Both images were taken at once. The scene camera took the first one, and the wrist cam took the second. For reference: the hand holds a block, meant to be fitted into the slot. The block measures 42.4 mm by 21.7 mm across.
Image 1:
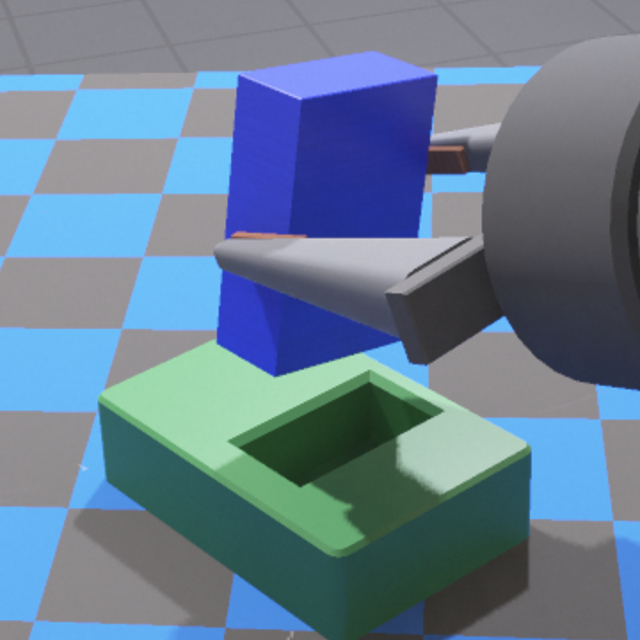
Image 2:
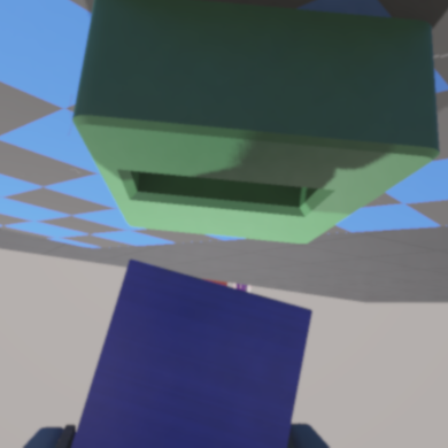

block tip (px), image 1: (311, 342)
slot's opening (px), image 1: (336, 425)
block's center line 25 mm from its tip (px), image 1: (321, 247)
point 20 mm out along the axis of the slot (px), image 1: (334, 356)
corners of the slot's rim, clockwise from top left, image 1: (237, 441), (369, 375), (434, 410), (300, 481)
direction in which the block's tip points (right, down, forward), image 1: [-0.06, 0.92, 0.39]
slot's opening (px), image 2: (220, 195)
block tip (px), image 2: (216, 287)
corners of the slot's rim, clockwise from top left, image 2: (126, 172), (323, 191), (299, 214), (136, 198)
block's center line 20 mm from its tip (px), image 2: (195, 371)
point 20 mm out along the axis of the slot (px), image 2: (214, 278)
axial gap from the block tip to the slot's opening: 21.4 mm
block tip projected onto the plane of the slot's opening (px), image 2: (223, 202)
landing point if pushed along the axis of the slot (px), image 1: (314, 416)
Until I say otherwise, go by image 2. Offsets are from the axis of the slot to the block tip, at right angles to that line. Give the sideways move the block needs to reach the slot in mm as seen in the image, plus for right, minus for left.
-0.7 mm
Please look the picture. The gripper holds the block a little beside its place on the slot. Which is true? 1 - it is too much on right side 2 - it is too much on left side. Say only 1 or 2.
1
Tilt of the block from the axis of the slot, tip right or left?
right
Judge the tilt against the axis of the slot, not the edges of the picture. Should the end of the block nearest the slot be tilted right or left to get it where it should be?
left
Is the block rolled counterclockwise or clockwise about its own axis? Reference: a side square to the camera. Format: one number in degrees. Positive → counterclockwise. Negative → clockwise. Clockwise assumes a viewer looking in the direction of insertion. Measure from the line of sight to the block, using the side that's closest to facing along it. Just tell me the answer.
-3
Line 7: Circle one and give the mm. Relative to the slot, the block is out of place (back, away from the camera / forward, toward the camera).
Back, away from the camera, 6.9 mm
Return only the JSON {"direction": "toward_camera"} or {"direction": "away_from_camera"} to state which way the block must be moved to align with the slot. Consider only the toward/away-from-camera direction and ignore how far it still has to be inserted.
{"direction": "toward_camera"}
